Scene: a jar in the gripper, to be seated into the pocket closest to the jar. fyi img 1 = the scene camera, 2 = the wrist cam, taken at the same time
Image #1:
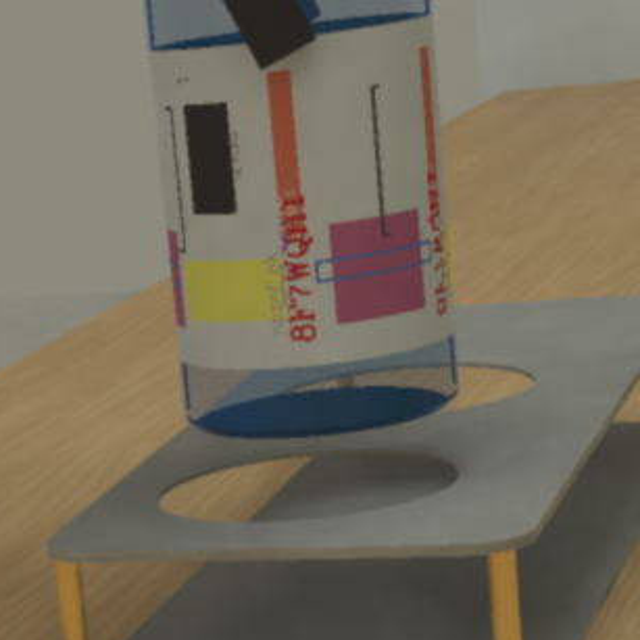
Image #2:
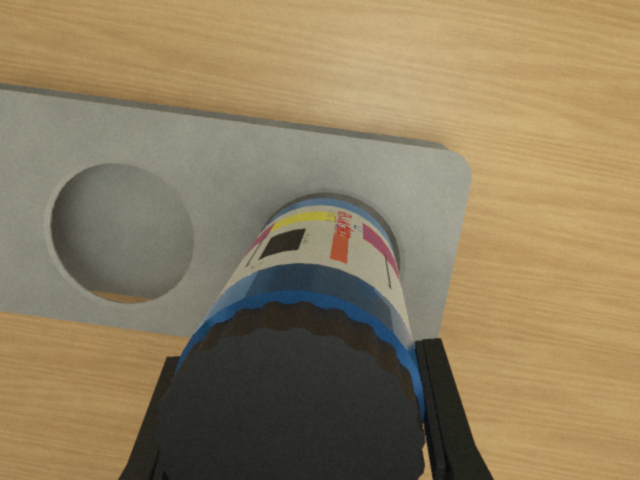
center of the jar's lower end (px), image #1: [321, 411]
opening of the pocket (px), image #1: [306, 479]
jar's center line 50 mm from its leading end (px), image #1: [300, 164]
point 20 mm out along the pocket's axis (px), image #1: [298, 384]
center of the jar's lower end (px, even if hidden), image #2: [323, 266]
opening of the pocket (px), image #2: [326, 265]
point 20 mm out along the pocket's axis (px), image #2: [324, 282]
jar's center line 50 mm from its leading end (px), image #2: [313, 322]
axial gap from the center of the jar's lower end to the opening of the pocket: 13.9 mm
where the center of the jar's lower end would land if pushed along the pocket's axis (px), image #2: [325, 255]
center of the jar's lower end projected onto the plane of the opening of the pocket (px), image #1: [327, 477]
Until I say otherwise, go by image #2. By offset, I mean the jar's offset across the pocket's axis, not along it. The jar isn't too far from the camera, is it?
No, it isn't.
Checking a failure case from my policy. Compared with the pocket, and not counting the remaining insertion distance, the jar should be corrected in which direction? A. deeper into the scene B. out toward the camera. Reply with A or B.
A
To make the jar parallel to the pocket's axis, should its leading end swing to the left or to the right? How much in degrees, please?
left, 1°
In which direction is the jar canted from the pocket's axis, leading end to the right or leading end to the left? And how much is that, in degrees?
right, 1°
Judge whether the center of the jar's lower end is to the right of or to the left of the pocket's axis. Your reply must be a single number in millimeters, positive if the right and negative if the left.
-1.0
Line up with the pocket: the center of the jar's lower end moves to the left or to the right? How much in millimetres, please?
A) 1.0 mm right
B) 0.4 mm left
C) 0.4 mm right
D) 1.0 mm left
A
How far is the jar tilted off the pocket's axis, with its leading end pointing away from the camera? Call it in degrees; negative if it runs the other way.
0
